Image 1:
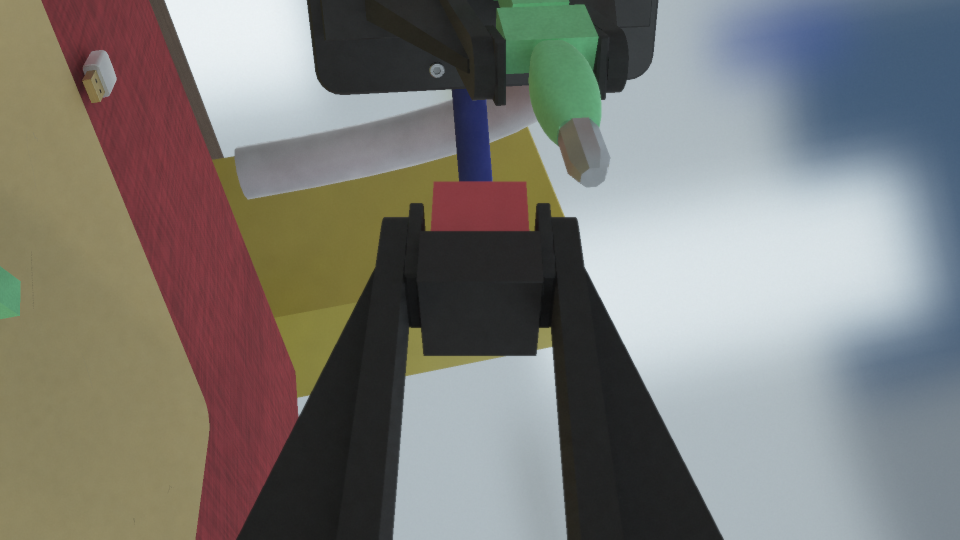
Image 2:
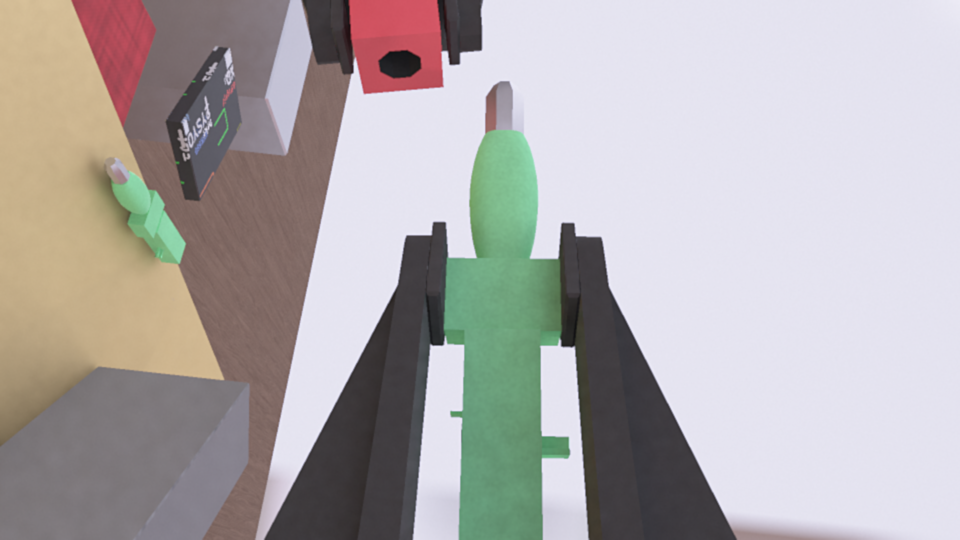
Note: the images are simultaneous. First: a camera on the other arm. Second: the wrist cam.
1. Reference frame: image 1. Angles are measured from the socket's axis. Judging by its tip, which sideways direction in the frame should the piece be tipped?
Left
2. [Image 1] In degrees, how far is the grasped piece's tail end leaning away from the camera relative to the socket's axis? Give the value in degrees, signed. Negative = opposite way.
-1
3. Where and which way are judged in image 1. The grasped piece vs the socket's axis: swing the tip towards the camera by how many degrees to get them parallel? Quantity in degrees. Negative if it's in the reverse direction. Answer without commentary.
1
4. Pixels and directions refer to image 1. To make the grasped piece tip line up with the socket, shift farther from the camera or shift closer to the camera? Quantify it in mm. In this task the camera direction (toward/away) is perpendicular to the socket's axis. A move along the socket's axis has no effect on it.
4.5 mm farther
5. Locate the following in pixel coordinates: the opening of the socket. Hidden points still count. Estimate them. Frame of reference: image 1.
(480, 215)
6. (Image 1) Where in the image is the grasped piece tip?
(593, 177)
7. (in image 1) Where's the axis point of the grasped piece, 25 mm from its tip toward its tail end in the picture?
(563, 93)
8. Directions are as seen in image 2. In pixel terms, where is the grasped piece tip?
(504, 88)
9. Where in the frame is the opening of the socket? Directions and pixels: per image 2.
(400, 64)
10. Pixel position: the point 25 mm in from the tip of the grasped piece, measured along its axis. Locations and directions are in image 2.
(503, 201)
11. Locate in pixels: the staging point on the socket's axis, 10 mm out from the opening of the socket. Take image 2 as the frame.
(403, 108)
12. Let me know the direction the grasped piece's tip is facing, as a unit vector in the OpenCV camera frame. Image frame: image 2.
[0.02, -0.91, 0.40]
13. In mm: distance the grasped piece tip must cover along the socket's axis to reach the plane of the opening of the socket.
2.4 mm
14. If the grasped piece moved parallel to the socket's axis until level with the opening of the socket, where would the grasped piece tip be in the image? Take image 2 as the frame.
(503, 78)
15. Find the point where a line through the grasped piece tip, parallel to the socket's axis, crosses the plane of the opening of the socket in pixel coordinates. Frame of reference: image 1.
(594, 186)
